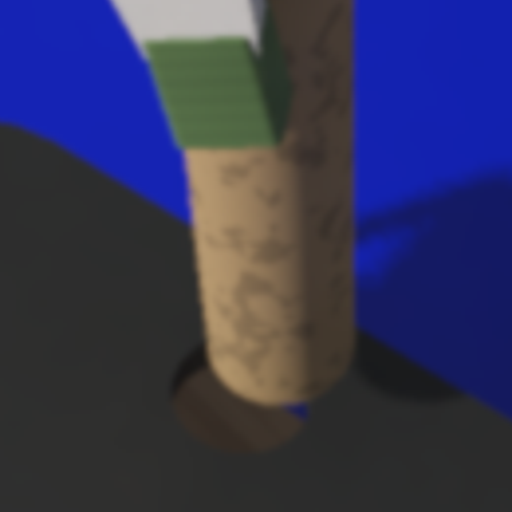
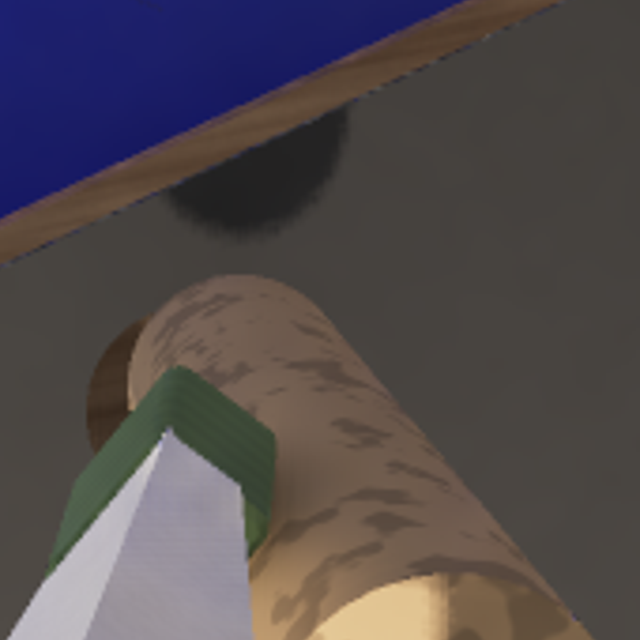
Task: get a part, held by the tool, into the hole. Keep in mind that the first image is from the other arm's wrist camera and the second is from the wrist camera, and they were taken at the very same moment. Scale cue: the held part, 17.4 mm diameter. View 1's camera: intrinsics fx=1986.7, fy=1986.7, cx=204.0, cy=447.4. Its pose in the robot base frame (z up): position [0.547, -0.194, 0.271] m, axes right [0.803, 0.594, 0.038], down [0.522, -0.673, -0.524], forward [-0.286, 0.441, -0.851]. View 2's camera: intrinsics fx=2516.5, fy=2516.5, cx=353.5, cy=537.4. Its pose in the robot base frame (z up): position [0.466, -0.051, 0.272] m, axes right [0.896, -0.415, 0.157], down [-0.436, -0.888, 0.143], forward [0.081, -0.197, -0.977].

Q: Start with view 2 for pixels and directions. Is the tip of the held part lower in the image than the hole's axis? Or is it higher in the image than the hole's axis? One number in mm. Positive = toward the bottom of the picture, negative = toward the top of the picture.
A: -3.3
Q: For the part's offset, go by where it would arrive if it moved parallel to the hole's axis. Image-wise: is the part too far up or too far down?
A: Too far up
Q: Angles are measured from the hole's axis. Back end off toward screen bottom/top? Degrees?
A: Toward screen bottom, 7°
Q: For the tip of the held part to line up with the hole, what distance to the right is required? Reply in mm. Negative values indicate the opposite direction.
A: -2.5
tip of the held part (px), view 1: [281, 341]
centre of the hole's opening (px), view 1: [241, 393]
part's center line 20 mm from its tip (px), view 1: [275, 247]
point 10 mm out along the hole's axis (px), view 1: [246, 347]
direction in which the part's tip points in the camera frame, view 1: [0.07, 0.48, 0.88]
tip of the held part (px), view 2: [238, 384]
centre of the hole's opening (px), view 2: [192, 412]
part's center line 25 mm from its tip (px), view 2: [277, 455]
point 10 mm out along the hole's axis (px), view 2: [204, 423]
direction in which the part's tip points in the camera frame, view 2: [-0.15, -0.26, 0.95]
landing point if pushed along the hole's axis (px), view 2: [221, 371]
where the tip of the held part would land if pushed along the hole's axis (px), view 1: [274, 397]
